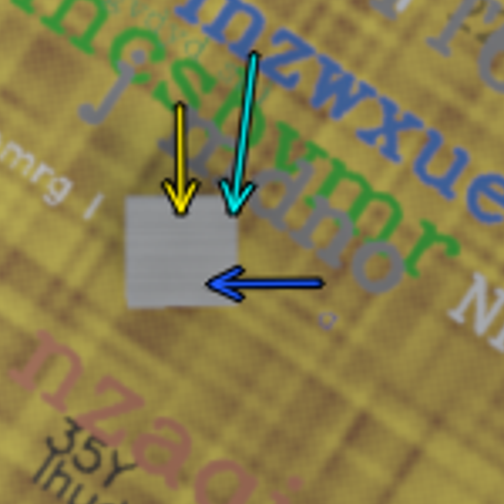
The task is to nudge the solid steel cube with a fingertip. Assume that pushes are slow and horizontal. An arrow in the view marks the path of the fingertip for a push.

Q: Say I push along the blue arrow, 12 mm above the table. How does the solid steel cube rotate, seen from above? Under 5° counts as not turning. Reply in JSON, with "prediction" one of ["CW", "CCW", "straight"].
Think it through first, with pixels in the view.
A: The push goes from (318, 283) to (212, 284).
In the view, it goes mostly left.
The center of mass is at (180, 248).
The push's line passes below the center of mass.
Pushing left, below the center of mass, turns it clockwise.
Answer: {"prediction": "CW"}
